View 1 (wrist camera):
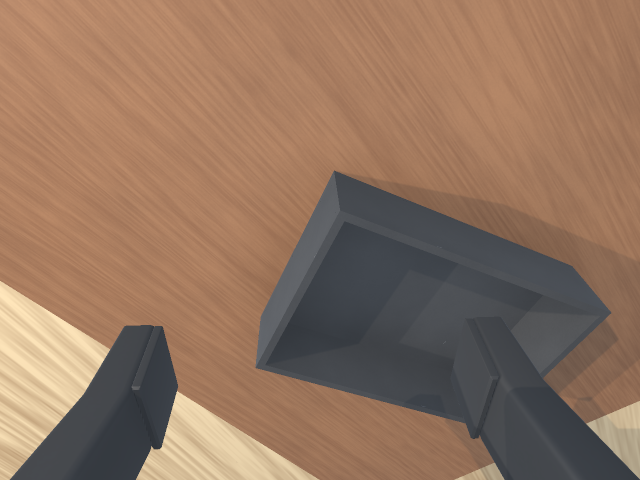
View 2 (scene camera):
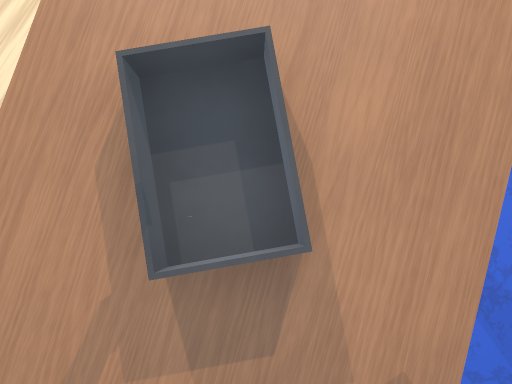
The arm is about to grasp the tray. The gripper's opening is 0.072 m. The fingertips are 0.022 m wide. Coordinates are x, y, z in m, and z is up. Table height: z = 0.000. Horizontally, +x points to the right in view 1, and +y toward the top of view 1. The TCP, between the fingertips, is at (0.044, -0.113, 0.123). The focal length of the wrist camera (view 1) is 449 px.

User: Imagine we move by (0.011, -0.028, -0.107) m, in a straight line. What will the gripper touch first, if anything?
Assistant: The tray
